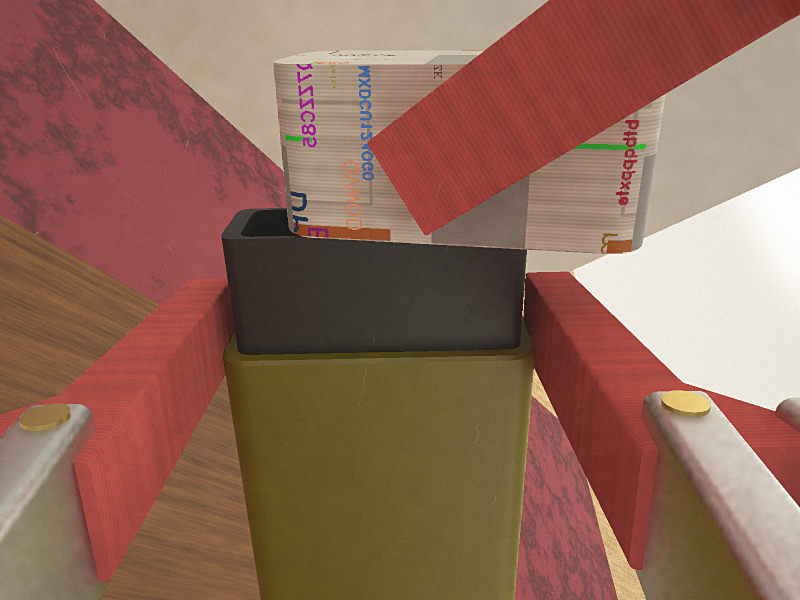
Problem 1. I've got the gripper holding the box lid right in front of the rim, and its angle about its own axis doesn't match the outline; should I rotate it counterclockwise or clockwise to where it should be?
Rotate it 12.2° counterclockwise.
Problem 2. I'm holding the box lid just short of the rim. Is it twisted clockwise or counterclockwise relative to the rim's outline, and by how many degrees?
Clockwise, 12.2 degrees.
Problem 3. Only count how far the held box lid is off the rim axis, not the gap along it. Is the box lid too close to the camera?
Yes.
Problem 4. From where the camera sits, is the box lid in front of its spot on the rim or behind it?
in front
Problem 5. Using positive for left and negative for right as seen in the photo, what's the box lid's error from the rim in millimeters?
-13.9 mm
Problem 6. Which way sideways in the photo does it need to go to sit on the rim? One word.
left
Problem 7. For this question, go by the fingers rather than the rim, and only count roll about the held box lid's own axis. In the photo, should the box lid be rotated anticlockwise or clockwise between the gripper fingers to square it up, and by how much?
It should be rotated 15.4° clockwise between the fingers.
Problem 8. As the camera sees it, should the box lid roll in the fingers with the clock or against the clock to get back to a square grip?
with the clock
